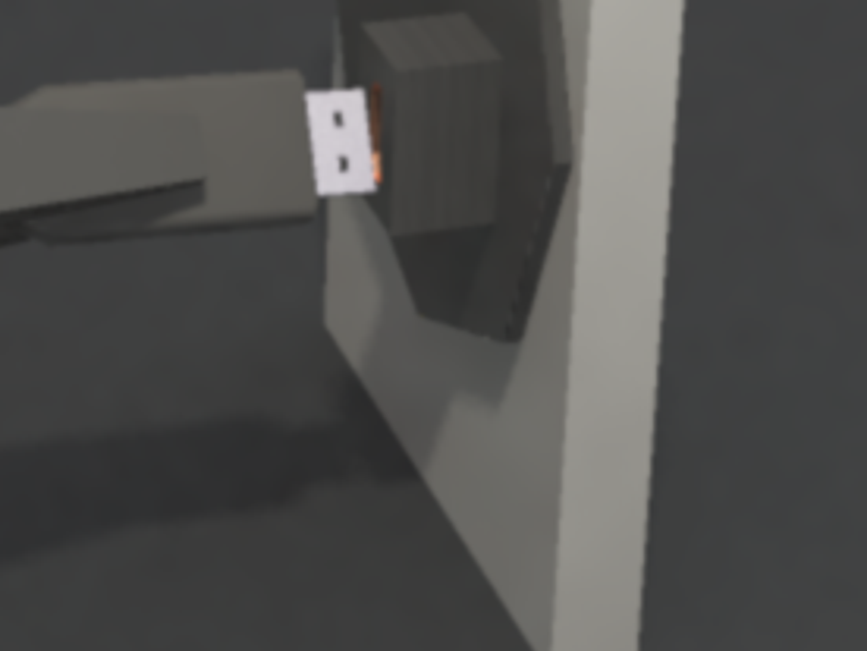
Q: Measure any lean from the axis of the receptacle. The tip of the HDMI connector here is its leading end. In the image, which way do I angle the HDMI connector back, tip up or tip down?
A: Tip up
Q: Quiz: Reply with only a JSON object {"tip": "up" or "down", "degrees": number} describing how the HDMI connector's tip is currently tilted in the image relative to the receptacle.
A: {"tip": "down", "degrees": 3}
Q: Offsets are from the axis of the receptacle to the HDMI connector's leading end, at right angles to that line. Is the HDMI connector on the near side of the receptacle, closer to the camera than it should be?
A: Yes
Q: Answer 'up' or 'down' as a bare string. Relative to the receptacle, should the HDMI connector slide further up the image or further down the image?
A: up
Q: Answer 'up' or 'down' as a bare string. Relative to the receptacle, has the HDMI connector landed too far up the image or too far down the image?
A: down
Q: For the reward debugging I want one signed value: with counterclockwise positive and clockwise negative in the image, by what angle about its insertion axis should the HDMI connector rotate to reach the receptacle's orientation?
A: -37°
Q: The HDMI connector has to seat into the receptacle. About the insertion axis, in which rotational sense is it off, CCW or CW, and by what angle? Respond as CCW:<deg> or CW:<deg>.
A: CCW:37
